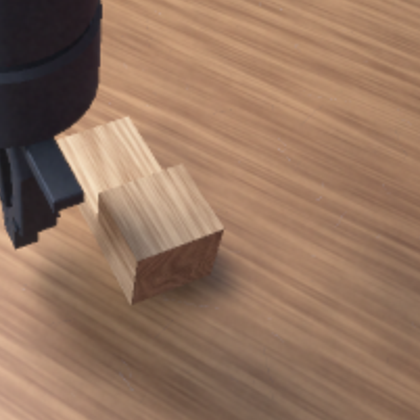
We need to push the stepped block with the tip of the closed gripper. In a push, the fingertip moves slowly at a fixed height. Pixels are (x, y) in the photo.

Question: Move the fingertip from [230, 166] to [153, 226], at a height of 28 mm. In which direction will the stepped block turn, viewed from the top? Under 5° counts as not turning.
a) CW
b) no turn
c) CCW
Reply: a
